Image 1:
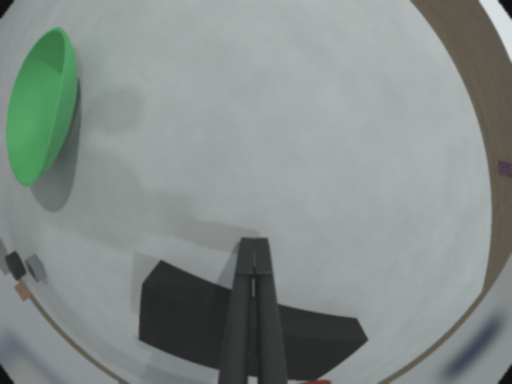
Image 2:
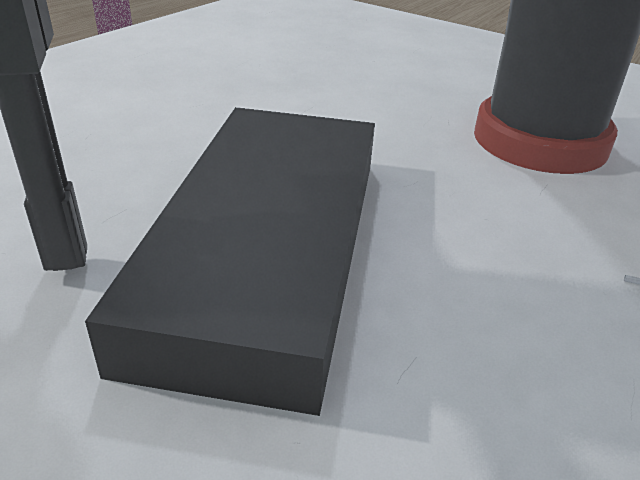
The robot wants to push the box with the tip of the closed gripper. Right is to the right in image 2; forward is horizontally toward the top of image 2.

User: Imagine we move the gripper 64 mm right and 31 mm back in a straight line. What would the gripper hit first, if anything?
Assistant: The box
